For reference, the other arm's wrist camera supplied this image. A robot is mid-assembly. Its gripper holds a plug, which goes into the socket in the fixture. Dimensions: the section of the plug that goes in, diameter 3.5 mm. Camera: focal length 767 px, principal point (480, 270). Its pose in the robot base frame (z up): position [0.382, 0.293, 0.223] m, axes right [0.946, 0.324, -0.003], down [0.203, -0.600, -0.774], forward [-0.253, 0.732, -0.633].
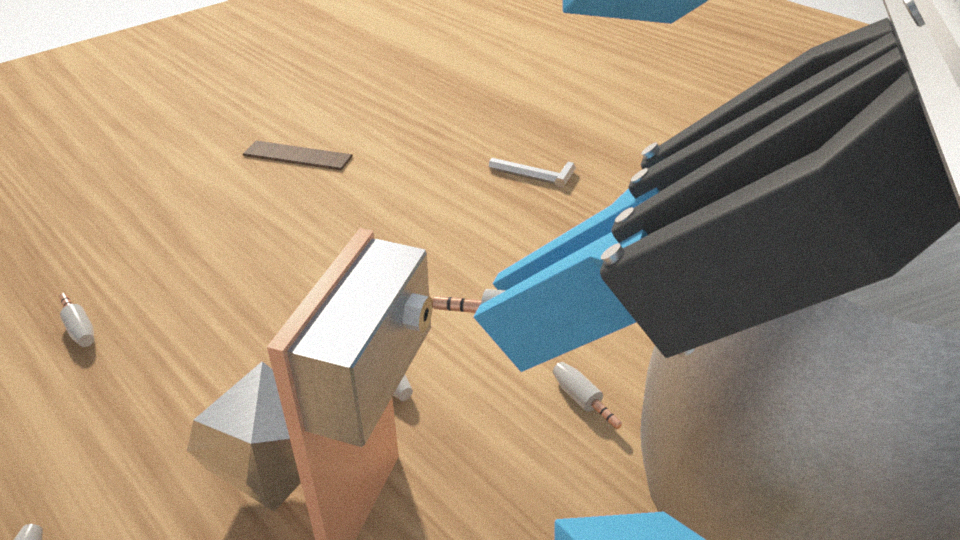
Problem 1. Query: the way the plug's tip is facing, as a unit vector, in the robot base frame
[-0.99, -0.08, -0.11]
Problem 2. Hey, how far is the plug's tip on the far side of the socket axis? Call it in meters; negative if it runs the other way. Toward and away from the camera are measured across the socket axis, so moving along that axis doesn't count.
-0.0010
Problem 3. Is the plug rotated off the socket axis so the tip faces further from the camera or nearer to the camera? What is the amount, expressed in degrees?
1° further
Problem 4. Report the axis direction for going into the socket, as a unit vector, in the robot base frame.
[-1.00, 0.00, 0.00]
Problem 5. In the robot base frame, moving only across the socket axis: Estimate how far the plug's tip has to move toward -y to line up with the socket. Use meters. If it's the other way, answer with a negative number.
+0.0018
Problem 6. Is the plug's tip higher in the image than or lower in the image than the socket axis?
higher
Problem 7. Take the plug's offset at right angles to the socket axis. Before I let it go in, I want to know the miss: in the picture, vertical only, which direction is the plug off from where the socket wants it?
Up
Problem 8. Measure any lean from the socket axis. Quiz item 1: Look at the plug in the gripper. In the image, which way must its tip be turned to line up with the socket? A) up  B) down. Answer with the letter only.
A
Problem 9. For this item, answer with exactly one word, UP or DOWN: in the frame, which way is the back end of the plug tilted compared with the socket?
UP
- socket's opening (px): (425, 314)
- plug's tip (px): (433, 302)
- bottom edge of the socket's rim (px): (424, 321)
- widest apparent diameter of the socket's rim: 15 px
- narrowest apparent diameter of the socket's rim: 4 px
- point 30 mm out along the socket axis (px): (536, 340)
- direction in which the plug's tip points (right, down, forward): [-0.96, -0.07, 0.26]
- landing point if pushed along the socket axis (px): (427, 301)
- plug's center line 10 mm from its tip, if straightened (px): (469, 310)
